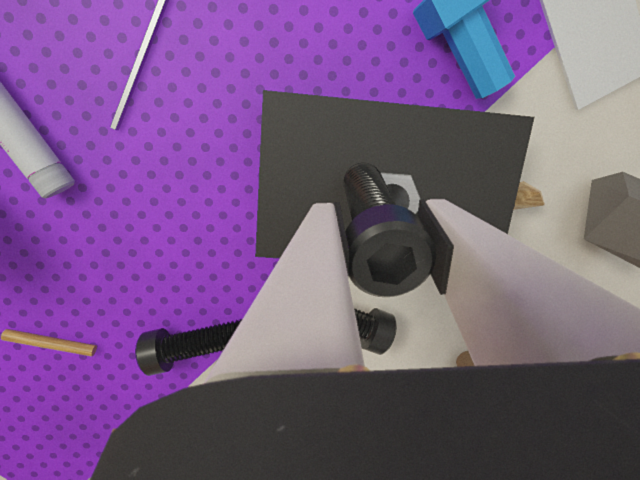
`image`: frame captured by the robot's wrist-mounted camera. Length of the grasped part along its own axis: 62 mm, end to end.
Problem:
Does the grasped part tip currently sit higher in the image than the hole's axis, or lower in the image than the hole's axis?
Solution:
higher

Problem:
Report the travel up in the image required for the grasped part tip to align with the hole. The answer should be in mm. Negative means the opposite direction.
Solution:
-11.8

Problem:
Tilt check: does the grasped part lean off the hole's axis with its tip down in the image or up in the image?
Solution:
up

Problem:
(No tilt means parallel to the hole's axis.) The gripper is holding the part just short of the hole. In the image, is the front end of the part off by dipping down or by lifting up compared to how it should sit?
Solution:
up

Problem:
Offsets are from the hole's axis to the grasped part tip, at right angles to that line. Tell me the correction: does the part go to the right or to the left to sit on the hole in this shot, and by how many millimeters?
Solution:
To the right, 15.5 millimeters

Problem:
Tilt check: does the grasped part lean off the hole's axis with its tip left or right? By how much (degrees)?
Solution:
right, 1°

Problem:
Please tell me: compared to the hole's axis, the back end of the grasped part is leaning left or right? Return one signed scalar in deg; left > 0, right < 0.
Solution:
1
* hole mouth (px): (391, 202)
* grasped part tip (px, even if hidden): (362, 180)
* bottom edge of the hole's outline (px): (390, 220)
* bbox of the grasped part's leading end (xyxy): [344, 163, 380, 196]
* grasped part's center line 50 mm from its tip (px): (384, 242)
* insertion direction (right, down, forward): [-0.05, -0.28, 0.96]
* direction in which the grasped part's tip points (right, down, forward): [-0.04, -0.50, 0.87]
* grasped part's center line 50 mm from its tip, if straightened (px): (389, 205)
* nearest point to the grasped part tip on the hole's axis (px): (398, 208)
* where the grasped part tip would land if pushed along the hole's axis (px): (357, 176)
